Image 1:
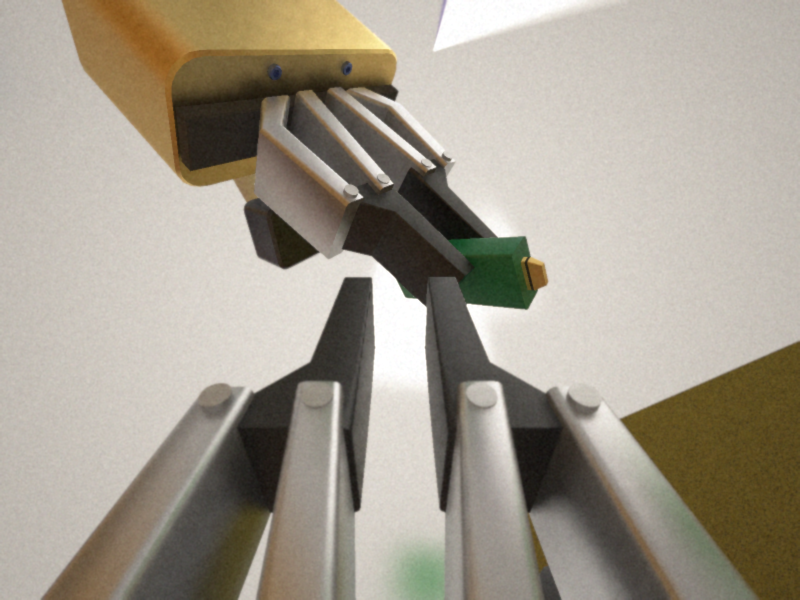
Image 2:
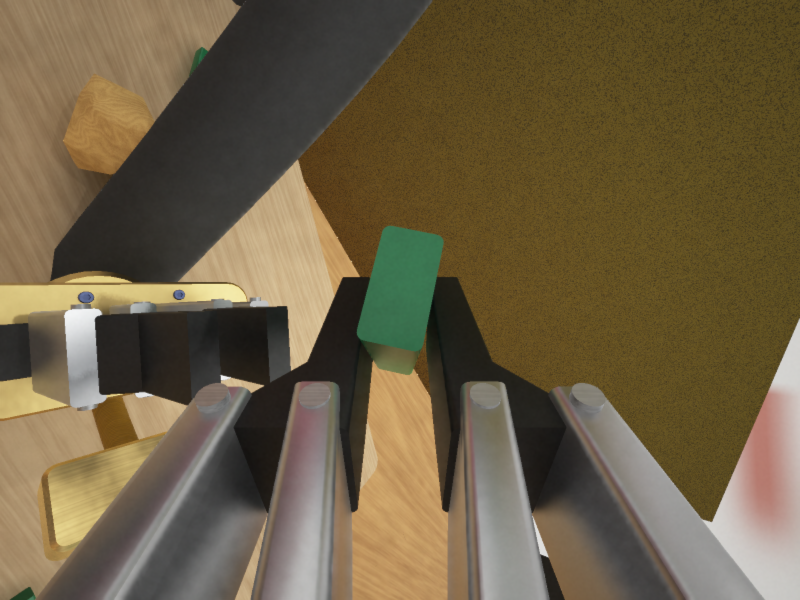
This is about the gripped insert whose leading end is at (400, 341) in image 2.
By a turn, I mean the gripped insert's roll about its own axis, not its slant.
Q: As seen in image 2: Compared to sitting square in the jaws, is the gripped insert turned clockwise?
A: yes
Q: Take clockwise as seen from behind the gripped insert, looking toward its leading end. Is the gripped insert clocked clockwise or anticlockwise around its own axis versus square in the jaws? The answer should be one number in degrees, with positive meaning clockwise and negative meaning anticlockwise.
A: 12
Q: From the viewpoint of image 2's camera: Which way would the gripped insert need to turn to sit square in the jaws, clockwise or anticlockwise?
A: anticlockwise
